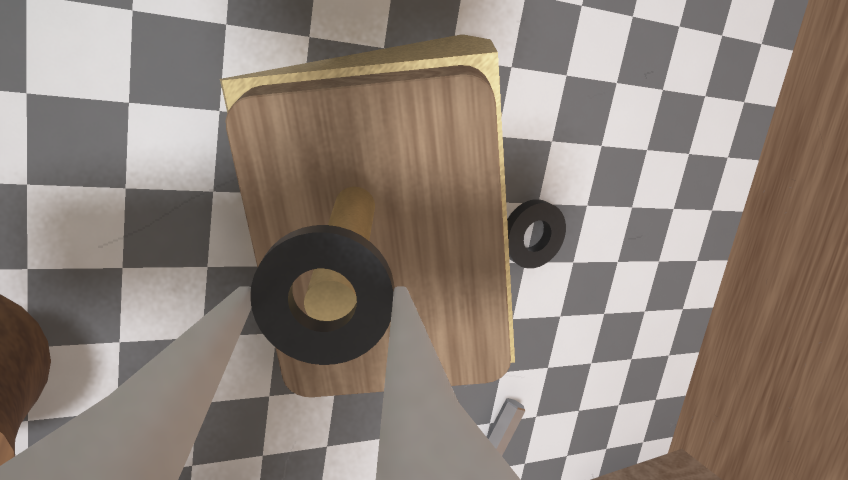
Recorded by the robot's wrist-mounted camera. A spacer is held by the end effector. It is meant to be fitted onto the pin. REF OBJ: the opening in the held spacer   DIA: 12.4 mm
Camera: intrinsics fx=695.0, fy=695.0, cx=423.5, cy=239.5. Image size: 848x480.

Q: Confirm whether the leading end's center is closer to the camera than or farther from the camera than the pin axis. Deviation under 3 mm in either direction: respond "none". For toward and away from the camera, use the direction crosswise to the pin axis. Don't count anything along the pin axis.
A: closer

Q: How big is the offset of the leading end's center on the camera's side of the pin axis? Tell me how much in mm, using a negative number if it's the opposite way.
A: 8.6

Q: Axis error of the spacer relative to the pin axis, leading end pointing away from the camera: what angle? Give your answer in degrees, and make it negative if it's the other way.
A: 7
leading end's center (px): (325, 290)
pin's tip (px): (330, 304)
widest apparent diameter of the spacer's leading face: 139 px
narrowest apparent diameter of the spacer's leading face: 127 px
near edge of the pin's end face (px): (336, 281)
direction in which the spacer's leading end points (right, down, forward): [-0.02, -0.30, 0.95]
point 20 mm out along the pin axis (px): (317, 360)
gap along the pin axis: 9.9 mm
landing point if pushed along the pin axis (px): (332, 266)
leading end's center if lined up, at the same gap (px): (324, 330)
